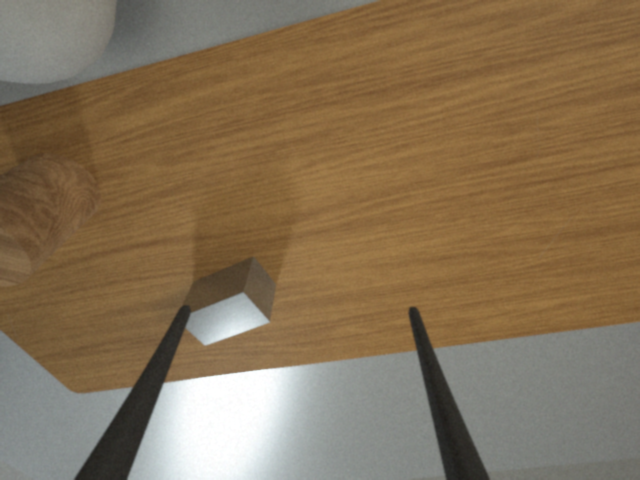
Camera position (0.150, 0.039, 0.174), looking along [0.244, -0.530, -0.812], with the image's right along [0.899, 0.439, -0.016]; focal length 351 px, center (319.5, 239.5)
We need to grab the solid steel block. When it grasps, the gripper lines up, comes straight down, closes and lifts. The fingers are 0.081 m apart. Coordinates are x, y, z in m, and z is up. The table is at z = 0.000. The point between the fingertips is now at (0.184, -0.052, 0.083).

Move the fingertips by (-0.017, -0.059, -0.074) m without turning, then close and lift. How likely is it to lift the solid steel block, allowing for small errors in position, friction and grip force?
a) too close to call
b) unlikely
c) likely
b
